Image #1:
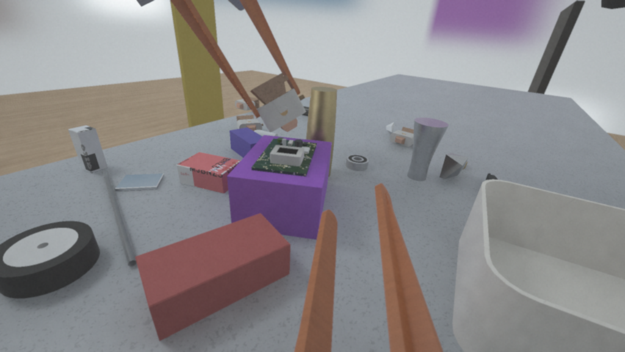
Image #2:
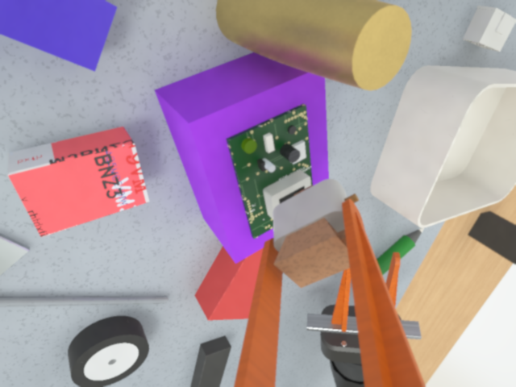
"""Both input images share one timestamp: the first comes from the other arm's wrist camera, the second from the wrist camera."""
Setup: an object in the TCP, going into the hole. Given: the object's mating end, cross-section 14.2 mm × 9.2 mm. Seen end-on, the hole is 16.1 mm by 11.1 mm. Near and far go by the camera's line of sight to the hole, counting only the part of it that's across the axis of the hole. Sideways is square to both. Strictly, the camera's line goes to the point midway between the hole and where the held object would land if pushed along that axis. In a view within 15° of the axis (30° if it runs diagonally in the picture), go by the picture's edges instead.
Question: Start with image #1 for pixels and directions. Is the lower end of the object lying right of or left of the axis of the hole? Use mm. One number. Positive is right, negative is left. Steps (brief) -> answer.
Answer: Leading end at [291, 129], hole at [287, 150]
Gap along the axis ≈ 14.2 mm
Pushed straight in, it lands at [291, 144]
Its miss has a component of 3.3 px right
Scale that way ≈ 1.17 px/mm
Offset = 3.3 / 1.17 = 2.8 mm
=> 2.8
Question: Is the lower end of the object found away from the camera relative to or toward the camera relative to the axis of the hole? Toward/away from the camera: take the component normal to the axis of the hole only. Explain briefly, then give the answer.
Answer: Image #1: leading end at [291, 129], hole at [287, 150]
Image #2: leading end at [306, 193], hole at [292, 200]
Let g be the gap along the axis, d the offset away from image #1's camera, and s the offset to the right in image #1
s ≈ 2.9 mm
In image #1 it looks 18.6 mm out along the axis: 0.92 g + 0.39 d = 18.6
In image #2 it looks 2.8 mm out along the axis: 0.77 g - 0.61 d + 0.19 s = 2.8
Solving: g = 14.2 mm, d = 14.2 mm
=> Away
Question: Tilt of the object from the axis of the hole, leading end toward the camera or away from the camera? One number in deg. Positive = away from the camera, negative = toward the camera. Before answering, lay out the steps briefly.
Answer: If it were straight, the object would be seen about 72° from end-on
It's seen about 81° from end-on
Its back end leans 81 - 72 = 9° away from the camera, so its leading end points toward the camera
=> -9
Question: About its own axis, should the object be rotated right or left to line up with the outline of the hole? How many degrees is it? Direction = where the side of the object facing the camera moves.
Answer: Left, 28°
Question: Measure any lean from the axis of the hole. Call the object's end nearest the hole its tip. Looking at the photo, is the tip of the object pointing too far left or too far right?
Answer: It's pointing too far right.
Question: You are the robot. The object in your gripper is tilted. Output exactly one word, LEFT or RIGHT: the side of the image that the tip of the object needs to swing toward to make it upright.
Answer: LEFT
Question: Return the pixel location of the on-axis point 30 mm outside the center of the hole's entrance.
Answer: [288, 115]
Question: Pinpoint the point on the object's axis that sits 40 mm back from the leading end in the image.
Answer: [267, 85]
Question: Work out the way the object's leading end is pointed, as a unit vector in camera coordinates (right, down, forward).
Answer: [0.46, 0.82, 0.33]
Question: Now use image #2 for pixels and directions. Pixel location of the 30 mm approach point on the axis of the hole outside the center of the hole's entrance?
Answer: [328, 232]
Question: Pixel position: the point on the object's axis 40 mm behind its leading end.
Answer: [316, 257]
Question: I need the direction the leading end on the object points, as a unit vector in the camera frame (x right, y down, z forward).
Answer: [0.01, -0.64, 0.77]
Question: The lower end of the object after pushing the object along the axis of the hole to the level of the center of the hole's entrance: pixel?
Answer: [290, 179]
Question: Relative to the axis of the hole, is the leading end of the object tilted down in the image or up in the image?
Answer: Up
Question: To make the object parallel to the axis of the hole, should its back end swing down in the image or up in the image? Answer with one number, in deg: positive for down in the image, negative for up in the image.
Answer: -26
